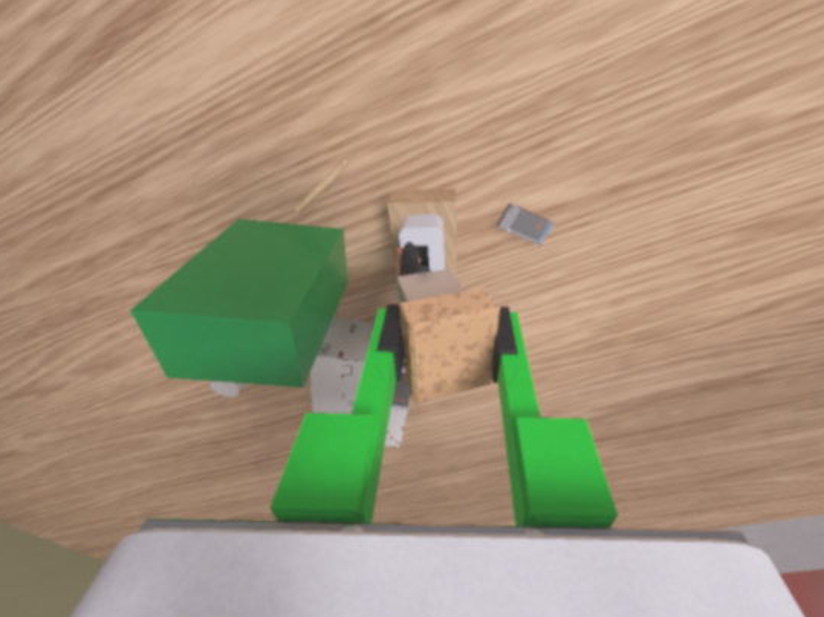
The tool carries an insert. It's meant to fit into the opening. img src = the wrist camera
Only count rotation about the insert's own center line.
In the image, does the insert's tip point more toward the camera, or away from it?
Away
